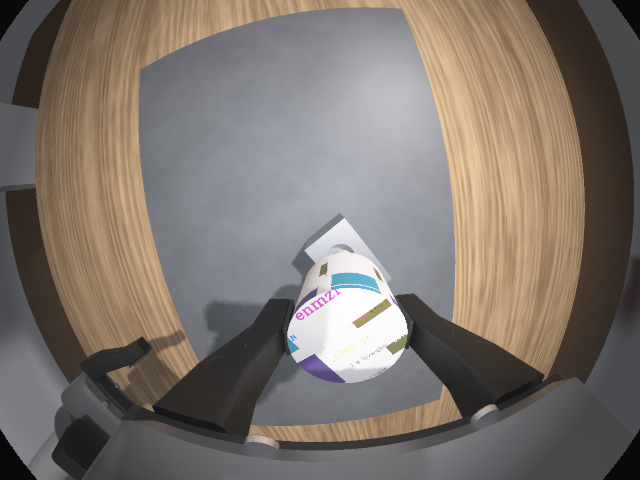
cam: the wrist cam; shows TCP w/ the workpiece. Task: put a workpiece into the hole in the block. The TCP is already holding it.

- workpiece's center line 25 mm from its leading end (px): (343, 276)
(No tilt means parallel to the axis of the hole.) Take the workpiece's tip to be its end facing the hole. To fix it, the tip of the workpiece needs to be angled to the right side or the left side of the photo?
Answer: It needs to be angled to the left side.
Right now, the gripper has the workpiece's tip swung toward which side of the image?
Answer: Right
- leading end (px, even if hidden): (341, 262)
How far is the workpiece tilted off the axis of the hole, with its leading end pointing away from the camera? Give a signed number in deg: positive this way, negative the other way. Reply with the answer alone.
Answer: 1.2
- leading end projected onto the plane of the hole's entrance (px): (340, 257)
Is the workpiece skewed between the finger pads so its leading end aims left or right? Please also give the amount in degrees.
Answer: 3.6° right
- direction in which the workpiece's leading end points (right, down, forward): [0.07, -0.18, 0.98]
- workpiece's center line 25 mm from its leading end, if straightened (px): (346, 276)
